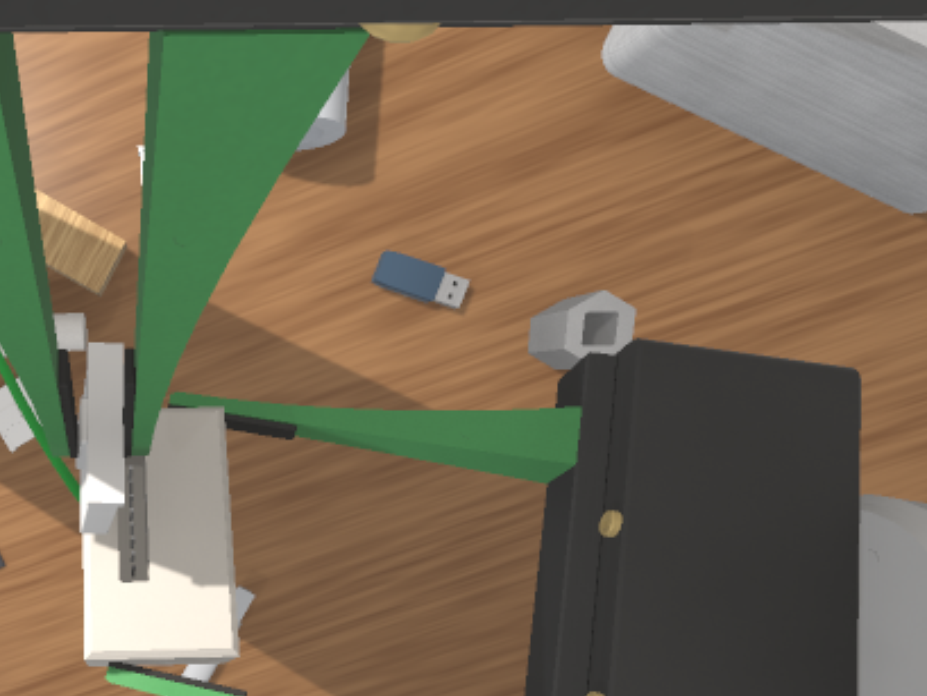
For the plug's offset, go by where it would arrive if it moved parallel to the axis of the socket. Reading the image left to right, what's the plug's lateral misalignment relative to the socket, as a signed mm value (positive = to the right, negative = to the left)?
-7.6 mm
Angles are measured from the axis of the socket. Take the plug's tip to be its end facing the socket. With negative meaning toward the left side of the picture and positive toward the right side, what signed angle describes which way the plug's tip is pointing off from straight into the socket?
-6°
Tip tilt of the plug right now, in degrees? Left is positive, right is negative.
+6°
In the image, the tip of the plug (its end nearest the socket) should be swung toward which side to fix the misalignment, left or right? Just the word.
right
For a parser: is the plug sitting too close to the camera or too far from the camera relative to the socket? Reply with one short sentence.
It is too far from the camera.
